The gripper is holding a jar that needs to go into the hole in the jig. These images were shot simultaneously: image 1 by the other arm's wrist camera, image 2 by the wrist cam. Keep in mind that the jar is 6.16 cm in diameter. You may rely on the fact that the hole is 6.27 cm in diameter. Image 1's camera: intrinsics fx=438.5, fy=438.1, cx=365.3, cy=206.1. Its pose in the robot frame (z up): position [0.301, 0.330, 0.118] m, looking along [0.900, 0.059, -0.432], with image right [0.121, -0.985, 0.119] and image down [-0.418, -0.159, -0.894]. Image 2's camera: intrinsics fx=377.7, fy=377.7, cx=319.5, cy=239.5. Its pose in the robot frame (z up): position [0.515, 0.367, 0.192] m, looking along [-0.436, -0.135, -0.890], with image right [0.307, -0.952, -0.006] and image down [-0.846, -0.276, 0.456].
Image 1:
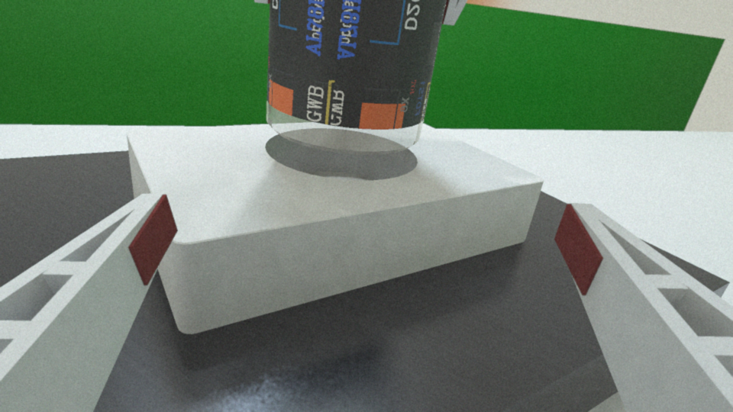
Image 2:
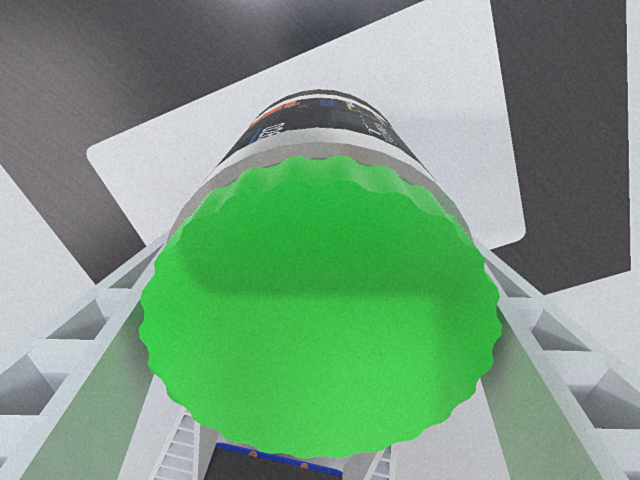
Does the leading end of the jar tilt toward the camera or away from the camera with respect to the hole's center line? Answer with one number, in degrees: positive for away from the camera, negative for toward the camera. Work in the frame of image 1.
0
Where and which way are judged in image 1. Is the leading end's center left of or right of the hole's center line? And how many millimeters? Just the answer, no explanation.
left, 0.2 mm
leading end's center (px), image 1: [344, 129]
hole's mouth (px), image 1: [342, 150]
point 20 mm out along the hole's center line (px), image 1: [347, 102]
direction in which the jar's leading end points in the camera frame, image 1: [-0.13, 0.89, 0.44]
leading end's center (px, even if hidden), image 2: [319, 188]
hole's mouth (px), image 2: [320, 180]
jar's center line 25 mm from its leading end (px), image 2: [319, 217]
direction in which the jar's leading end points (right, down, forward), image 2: [0.00, -0.47, 0.89]
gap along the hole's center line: 8.9 mm
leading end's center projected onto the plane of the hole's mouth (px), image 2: [320, 179]
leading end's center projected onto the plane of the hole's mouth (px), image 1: [342, 150]
